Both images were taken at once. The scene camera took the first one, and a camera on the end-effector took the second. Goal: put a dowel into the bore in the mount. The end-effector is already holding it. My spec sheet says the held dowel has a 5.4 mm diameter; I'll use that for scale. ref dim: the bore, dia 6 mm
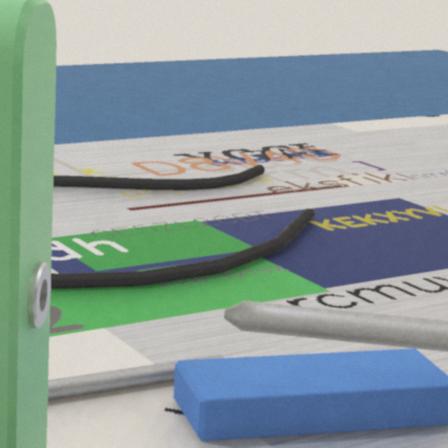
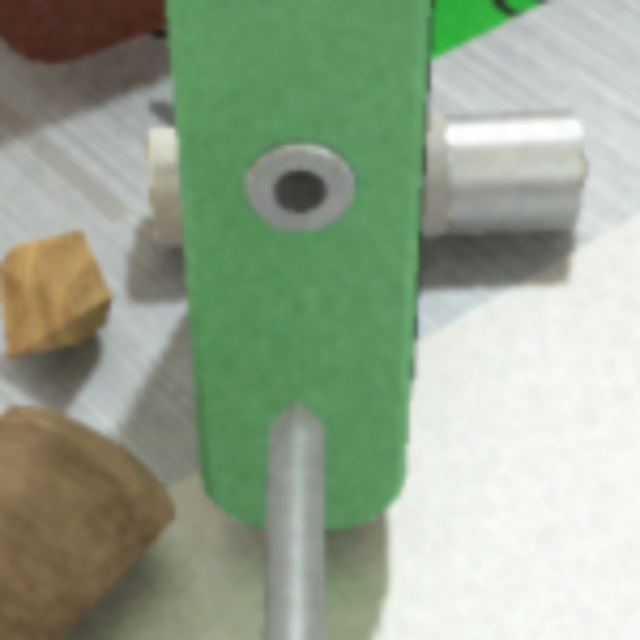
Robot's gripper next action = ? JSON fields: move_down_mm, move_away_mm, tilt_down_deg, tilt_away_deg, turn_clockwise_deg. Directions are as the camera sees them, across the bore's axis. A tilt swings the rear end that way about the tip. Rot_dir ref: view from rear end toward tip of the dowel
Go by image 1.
{"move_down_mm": -0.1, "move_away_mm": 0.0, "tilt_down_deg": 0, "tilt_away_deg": 0, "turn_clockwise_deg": 0}
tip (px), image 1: (224, 314)
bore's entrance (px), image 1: (43, 295)
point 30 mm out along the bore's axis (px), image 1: (207, 311)
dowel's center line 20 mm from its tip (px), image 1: (338, 325)
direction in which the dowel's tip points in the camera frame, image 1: [-0.98, -0.08, 0.17]
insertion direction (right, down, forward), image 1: [-0.98, -0.08, 0.17]
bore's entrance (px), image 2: (300, 191)
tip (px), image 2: (296, 408)
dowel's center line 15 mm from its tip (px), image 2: (295, 523)
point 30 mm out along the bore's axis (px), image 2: (297, 385)
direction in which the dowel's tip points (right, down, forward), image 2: [0.04, -0.75, 0.66]
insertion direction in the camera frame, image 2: [0.04, -0.75, 0.66]
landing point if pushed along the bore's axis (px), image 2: (299, 192)
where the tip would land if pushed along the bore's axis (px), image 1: (43, 296)
